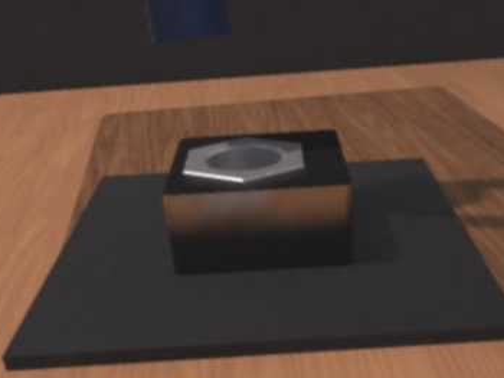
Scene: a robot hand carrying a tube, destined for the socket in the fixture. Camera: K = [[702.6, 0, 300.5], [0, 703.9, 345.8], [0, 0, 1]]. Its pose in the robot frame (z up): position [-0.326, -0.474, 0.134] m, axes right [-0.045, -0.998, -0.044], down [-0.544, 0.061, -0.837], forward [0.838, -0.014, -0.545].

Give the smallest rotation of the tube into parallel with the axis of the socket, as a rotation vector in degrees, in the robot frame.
[4, -8, 0]

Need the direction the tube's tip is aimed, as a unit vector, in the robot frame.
[-0.14, -0.07, -0.99]

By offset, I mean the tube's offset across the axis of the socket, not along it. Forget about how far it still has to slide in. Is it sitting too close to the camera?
No

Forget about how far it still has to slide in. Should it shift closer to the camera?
Yes

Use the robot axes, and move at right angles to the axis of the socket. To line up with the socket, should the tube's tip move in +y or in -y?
-y

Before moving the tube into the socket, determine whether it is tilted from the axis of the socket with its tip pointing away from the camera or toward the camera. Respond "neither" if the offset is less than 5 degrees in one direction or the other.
Toward

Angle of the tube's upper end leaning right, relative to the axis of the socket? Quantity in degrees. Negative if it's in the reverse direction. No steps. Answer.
-4

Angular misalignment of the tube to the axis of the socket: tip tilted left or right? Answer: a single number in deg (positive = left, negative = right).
-4

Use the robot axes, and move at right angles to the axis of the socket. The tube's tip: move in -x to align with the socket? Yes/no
Yes

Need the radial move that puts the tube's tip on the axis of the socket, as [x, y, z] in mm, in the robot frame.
[-14.4, -17.4, 0.0]
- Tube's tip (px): (192, 38)
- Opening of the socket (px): (244, 156)
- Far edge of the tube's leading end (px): (193, 37)
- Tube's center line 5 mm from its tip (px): (190, 24)
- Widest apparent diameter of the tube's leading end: 80 px
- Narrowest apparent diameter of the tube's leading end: 2 px
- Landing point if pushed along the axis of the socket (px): (205, 148)
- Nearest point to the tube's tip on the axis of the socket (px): (234, 42)
